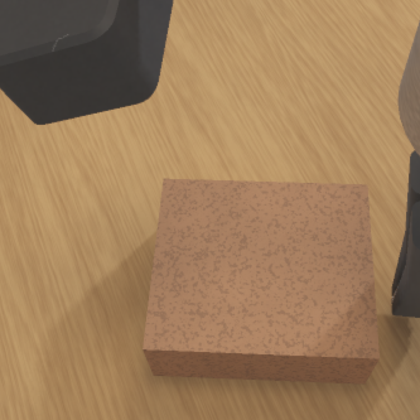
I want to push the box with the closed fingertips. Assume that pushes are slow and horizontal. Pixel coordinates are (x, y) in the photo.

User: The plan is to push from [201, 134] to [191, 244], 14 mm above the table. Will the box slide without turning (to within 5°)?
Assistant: No.
